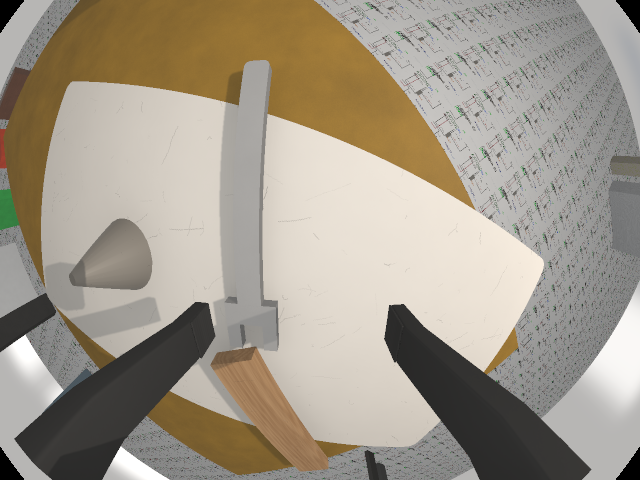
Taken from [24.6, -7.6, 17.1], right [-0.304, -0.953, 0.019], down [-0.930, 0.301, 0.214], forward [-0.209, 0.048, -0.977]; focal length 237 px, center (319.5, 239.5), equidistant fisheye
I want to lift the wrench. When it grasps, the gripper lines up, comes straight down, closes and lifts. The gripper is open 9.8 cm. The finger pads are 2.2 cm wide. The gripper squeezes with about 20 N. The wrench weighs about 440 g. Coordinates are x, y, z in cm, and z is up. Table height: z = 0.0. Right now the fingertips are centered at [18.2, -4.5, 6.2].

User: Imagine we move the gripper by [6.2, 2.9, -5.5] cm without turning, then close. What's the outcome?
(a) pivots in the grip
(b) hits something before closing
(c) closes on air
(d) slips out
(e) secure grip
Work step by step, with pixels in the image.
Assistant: Open fingertips: [180, 220] and [303, 218]
Their height above the table: 0.7 cm
Way in: clear.
The fingers overlap it by 0.4 cm from their tips.
Width at the pads: 1.8 cm
Once gripped, the pads press on it head-on.
Weight: about 440 g
Center of mass: [248, 226], 0.6 cm horizontally from the middle of where it's gripped
The pads can hold that.
Answer: e

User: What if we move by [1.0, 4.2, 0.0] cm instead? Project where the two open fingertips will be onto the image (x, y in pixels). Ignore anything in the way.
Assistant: [155, 316] and [308, 330]

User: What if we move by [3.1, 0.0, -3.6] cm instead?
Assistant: [214, 253] and [361, 254]

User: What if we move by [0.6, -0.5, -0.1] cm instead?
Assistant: [216, 308] and [393, 310]

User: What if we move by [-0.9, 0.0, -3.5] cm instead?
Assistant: [236, 305] and [375, 306]

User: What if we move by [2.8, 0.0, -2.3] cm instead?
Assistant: [207, 263] and [366, 264]

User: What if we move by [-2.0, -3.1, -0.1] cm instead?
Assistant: [273, 338] and [438, 330]

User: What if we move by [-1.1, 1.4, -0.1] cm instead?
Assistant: [202, 337] and [366, 343]

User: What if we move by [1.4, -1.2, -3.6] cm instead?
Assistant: [238, 272] and [385, 272]
